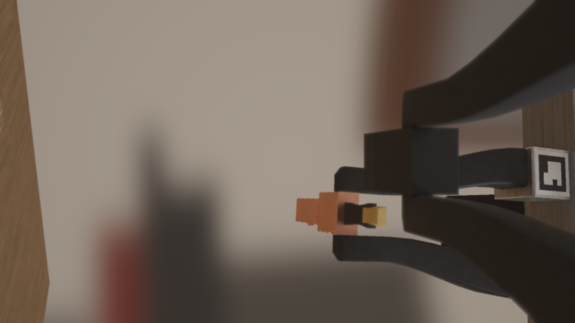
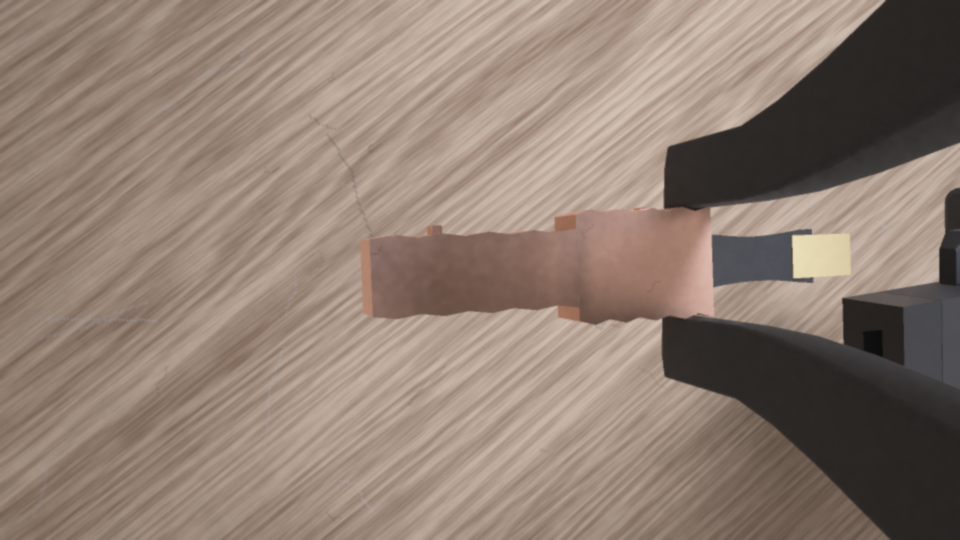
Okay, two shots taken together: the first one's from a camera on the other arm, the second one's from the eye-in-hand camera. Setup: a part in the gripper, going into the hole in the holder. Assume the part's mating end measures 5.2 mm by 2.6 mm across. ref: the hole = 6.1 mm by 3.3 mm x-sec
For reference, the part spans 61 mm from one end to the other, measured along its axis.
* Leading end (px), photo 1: [382, 216]
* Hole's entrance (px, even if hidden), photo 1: [383, 161]
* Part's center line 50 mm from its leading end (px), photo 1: [314, 211]
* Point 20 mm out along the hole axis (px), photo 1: [354, 161]
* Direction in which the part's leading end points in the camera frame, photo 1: [0.29, -0.07, -0.95]
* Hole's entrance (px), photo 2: [872, 349]
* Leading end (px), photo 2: [843, 254]
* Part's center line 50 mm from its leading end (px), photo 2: [468, 272]
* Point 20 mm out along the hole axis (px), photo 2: [753, 373]
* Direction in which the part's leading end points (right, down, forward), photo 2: [0.96, -0.05, 0.29]
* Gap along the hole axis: 7.5 mm
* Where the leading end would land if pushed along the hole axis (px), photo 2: [887, 247]
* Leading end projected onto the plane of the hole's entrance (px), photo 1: [394, 220]

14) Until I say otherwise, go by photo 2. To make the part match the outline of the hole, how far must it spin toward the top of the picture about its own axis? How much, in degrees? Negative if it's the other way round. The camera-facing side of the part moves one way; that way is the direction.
-4

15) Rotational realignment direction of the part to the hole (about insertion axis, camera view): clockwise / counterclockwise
clockwise

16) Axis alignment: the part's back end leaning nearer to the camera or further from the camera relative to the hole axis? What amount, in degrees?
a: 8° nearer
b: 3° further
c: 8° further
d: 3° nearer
b

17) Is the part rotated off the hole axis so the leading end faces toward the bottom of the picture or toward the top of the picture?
Down

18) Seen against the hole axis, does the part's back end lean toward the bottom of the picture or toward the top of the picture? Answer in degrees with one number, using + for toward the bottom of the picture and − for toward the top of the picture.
-5

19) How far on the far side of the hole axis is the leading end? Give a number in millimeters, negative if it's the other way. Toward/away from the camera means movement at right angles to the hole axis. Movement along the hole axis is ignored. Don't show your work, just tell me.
-6.4

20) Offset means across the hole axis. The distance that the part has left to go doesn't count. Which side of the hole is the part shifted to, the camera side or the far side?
The camera side, 6.4 mm.

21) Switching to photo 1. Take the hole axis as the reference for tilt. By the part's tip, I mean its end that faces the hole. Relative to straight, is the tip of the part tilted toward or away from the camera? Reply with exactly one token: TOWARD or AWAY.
AWAY

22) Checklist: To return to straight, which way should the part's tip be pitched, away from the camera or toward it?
The tip should be pitched 3° toward the camera.

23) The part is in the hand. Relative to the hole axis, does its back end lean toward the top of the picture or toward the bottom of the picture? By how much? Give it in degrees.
Down, 4°

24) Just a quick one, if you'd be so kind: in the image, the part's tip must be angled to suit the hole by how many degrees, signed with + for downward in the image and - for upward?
+4°
